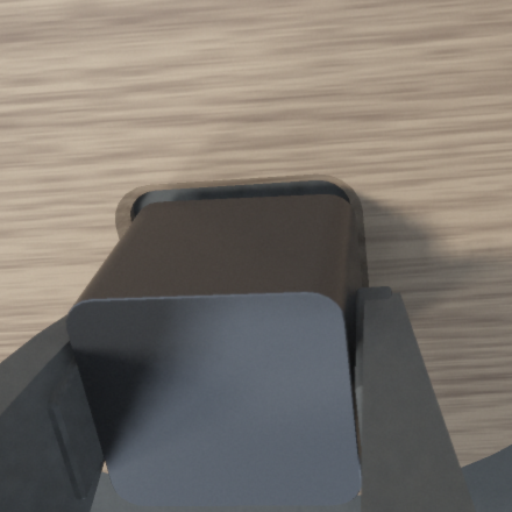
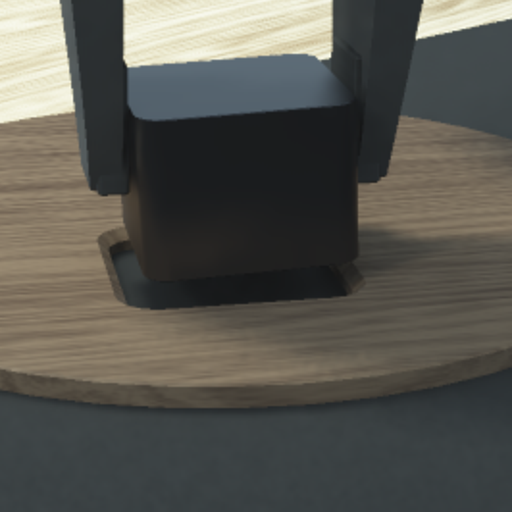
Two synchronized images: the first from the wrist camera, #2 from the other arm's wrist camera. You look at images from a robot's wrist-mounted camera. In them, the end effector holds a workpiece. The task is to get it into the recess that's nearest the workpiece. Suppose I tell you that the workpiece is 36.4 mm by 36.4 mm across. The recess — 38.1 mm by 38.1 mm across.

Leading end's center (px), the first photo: (256, 292)
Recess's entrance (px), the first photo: (249, 287)
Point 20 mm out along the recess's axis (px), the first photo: (228, 364)
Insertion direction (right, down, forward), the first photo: [0.03, -0.39, 0.92]
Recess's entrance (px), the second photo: (227, 259)
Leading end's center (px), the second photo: (236, 237)
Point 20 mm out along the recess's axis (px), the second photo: (226, 148)
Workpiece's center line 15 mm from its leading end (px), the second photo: (233, 154)
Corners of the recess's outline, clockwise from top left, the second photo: (105, 231), (310, 218), (360, 291), (131, 307)
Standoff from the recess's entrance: 3.5 mm
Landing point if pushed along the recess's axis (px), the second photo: (236, 256)
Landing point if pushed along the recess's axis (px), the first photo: (259, 280)
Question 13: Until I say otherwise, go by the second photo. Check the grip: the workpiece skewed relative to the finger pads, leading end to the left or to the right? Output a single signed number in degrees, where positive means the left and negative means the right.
-3
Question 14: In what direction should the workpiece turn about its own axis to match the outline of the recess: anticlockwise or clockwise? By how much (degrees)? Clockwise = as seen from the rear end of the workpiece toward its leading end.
0°
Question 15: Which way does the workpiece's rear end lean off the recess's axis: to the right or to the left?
Left
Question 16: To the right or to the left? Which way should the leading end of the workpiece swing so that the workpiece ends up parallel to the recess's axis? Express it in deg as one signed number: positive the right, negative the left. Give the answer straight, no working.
-2
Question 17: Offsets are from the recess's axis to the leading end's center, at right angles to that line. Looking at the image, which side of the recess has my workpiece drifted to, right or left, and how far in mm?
Right, 1.7 mm
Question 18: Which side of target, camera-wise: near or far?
Far.
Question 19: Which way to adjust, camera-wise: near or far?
Near.
